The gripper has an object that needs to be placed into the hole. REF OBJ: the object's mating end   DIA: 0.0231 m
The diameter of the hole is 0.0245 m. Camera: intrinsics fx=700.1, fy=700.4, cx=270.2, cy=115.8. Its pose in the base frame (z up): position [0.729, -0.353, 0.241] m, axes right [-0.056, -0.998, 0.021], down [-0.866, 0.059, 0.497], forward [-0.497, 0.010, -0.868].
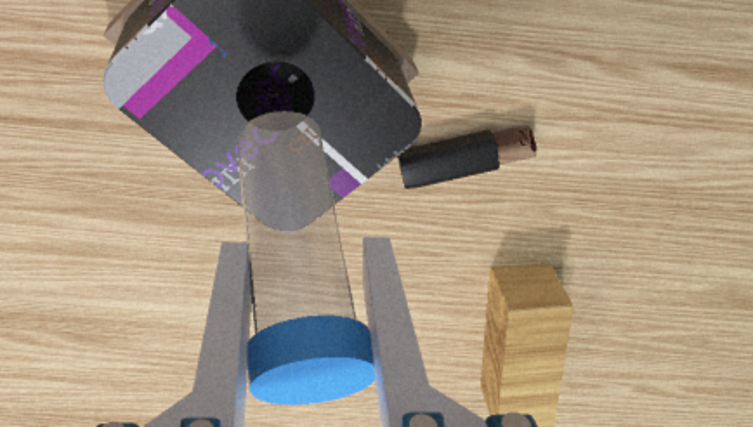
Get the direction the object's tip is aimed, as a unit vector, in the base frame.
[0.35, 0.07, -0.93]
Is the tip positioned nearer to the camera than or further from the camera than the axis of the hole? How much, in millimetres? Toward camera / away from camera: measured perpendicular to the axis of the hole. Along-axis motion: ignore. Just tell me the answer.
2.2 mm nearer
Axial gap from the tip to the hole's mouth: 26.8 mm
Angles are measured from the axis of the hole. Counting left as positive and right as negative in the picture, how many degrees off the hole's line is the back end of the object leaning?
-4°
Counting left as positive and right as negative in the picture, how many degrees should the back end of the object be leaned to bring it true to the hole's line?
4°
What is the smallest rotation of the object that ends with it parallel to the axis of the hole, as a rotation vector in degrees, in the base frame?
[-4, 20, 0]
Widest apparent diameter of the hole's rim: 79 px
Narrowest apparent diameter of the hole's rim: 69 px
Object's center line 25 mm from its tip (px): [289, 213]
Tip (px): [278, 136]
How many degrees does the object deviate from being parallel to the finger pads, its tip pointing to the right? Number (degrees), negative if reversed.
-6
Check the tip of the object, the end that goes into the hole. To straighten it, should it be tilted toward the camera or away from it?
Away from it
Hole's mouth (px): [275, 97]
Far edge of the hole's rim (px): [277, 130]
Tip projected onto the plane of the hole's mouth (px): [275, 90]
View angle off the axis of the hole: 28 deg
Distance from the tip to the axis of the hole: 2.2 mm
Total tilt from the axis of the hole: 21 deg
